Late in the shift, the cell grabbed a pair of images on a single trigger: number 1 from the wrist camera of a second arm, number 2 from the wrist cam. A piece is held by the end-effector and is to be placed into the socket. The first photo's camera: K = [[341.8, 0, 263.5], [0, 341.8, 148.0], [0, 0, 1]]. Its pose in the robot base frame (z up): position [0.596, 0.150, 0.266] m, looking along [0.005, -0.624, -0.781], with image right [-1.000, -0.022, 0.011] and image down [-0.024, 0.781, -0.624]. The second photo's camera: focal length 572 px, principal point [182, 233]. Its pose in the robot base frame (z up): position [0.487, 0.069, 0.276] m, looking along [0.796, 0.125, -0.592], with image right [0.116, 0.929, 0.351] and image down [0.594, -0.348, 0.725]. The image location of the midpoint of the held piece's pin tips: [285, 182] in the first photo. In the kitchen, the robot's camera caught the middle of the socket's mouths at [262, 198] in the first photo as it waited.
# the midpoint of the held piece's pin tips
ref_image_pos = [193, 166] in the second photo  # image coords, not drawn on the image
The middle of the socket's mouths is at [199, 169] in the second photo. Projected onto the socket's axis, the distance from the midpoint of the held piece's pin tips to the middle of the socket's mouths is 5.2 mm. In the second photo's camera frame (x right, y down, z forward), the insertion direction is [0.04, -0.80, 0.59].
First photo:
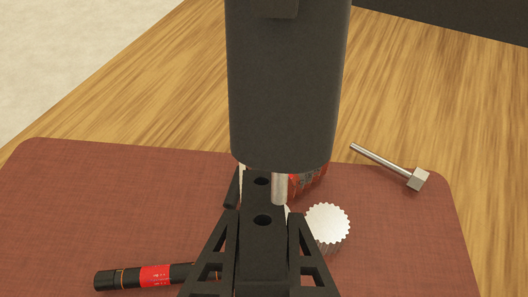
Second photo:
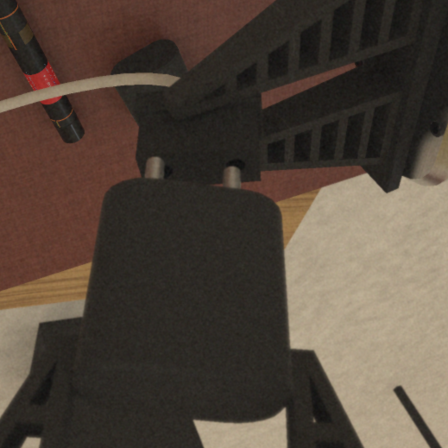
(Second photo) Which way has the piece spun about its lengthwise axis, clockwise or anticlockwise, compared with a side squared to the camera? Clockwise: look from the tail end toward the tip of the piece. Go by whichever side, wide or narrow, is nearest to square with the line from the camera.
Clockwise
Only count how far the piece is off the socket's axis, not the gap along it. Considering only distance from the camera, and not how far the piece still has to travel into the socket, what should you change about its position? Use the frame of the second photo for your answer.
Move it farther from the camera
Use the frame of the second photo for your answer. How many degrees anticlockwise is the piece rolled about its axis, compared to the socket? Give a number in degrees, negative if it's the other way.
-16.1
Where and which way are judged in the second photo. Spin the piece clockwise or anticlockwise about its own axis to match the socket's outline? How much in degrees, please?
Anticlockwise, 16.1°
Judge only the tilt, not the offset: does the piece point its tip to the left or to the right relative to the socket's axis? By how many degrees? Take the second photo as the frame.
Right, 0.8°
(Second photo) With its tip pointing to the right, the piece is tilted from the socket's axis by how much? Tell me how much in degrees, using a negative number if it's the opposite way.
0.8
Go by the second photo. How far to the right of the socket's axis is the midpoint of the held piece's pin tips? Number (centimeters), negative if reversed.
-0.1
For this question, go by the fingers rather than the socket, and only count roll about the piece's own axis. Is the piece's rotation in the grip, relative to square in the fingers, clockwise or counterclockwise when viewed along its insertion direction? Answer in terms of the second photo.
Clockwise
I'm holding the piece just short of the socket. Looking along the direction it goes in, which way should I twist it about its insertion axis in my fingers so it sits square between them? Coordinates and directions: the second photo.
Counterclockwise
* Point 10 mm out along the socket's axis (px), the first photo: [262, 169]
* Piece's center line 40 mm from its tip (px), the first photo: [292, 42]
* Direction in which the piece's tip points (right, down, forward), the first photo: [-0.01, 0.89, 0.46]
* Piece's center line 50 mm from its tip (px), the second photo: [183, 355]
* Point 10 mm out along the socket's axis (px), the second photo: [198, 198]
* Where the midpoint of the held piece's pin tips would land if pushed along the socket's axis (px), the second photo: [194, 151]
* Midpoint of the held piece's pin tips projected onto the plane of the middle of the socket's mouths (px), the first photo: [285, 197]
